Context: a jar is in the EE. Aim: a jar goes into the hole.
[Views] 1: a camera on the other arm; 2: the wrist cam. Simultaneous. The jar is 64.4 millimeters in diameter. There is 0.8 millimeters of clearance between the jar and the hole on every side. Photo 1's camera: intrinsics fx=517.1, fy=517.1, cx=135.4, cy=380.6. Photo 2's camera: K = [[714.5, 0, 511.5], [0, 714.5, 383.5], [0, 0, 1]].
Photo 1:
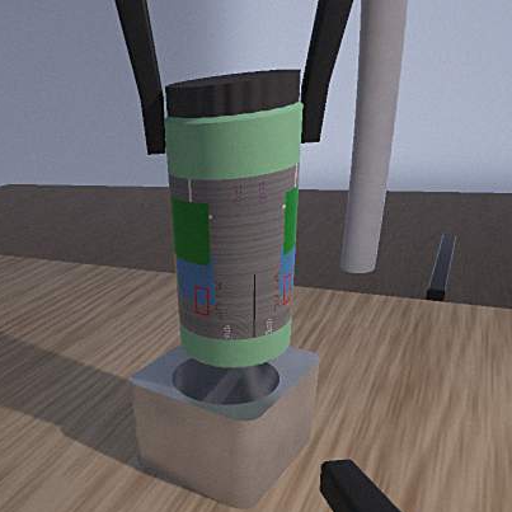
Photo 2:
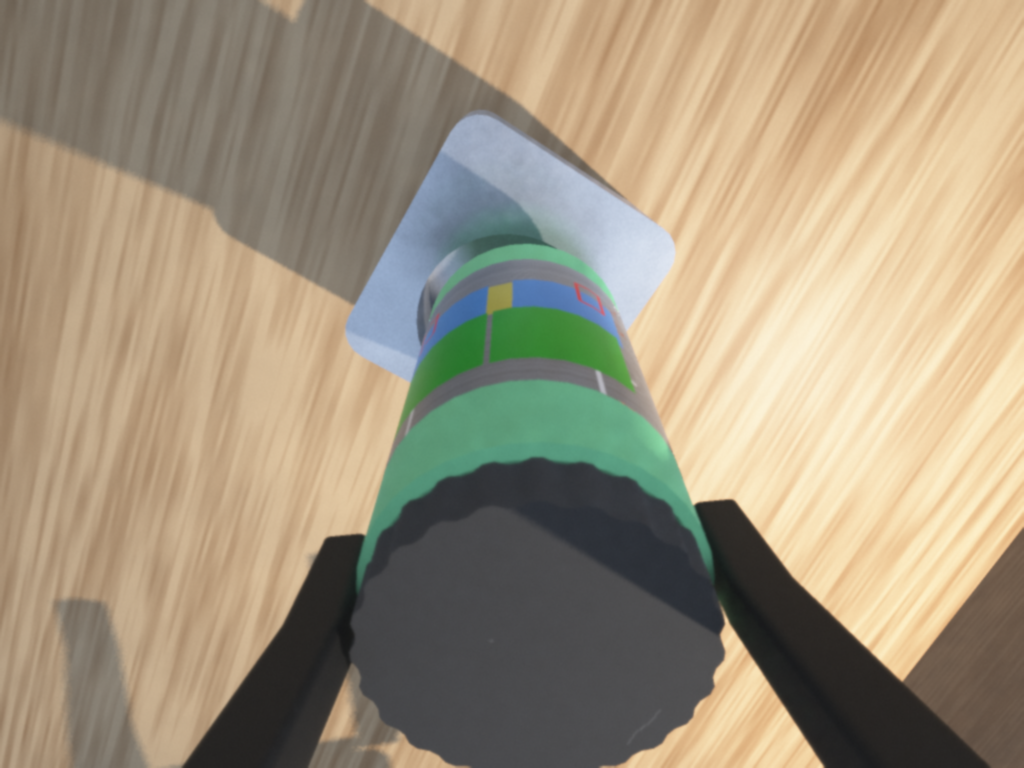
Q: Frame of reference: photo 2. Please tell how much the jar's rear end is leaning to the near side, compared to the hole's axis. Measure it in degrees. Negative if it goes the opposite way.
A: -3
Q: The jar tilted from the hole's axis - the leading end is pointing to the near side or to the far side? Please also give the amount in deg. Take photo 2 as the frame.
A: Near side, 3°
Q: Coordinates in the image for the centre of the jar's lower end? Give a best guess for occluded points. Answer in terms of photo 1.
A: x=234, y=341
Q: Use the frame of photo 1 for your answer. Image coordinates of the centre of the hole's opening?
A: x=224, y=376
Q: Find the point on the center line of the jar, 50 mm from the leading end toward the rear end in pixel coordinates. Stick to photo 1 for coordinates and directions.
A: x=233, y=262
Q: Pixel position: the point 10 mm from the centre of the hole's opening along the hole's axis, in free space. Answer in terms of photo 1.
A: x=225, y=362
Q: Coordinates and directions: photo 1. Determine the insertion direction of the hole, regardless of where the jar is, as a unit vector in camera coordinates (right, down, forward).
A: [0.07, 0.87, 0.49]
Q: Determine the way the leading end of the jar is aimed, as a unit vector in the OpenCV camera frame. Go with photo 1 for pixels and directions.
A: [0.11, 0.84, 0.54]
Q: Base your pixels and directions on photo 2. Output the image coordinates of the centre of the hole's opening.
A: x=506, y=324
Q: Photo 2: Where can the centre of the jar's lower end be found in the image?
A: x=524, y=336
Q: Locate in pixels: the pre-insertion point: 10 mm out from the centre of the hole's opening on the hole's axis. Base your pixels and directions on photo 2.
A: x=507, y=332
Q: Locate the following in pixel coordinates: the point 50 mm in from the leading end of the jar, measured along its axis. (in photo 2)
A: x=527, y=405
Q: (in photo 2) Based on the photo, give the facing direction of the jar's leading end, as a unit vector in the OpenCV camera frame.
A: [0.00, -0.44, 0.90]
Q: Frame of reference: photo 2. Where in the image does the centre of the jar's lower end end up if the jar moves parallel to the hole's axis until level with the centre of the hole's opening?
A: x=521, y=316
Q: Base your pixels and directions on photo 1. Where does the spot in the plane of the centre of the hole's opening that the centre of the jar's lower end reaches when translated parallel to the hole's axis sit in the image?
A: x=233, y=374
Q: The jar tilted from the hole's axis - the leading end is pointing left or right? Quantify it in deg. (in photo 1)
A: Right, 2°
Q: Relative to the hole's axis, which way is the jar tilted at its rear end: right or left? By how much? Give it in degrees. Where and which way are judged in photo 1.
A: Left, 2°
